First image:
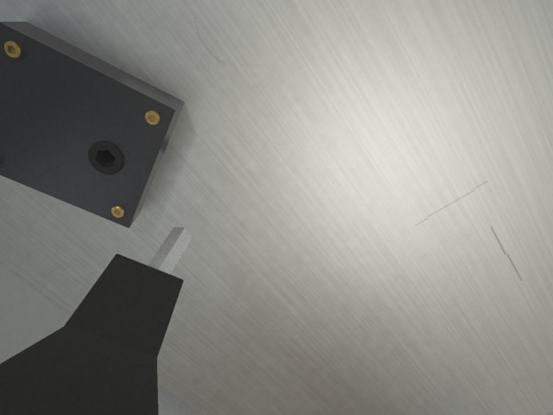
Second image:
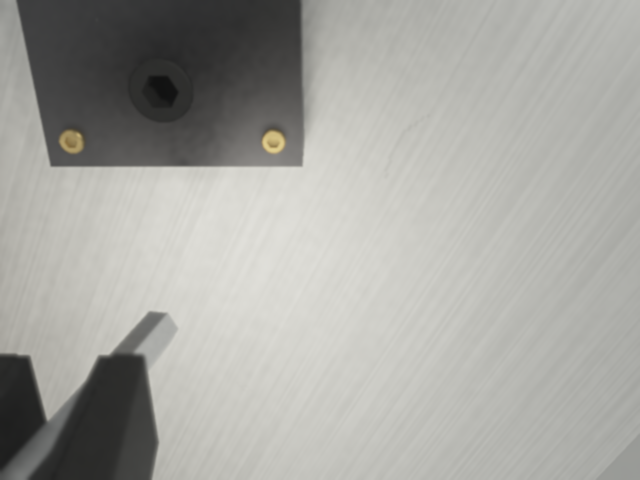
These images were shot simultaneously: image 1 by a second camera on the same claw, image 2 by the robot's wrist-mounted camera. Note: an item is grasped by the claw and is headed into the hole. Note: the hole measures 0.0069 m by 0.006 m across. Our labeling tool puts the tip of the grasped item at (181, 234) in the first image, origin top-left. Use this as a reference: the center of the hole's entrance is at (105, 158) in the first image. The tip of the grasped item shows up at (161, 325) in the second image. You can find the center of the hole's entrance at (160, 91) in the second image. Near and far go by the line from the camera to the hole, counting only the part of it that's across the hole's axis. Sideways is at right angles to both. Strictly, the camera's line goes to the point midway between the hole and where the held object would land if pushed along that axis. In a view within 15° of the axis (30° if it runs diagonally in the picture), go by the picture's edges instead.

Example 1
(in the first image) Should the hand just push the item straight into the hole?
Not yet. Swing the item's tail end 10° right and 6° up in the image, pivoting on its tip. Move the item 30.4 mm left and 13.3 mm up in the image. Then slide it straight in.

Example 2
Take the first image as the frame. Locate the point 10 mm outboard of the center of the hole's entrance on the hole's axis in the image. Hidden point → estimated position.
(91, 169)

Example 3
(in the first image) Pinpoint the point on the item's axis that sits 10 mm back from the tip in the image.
(167, 257)

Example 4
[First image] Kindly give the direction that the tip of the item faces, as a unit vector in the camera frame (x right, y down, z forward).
[0.17, -0.55, 0.82]

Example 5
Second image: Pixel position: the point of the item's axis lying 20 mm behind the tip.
(103, 394)

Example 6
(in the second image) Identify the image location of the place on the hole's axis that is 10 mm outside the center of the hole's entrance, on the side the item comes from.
(146, 106)

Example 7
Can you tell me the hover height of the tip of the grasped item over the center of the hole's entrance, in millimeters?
26.8

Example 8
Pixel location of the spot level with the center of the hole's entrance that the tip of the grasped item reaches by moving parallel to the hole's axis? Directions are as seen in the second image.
(190, 251)

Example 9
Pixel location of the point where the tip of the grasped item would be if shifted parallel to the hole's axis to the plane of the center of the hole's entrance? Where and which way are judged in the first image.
(199, 194)

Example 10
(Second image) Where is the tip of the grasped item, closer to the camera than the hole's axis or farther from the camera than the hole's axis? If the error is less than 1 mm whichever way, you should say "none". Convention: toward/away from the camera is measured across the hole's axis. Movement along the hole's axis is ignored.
Farther
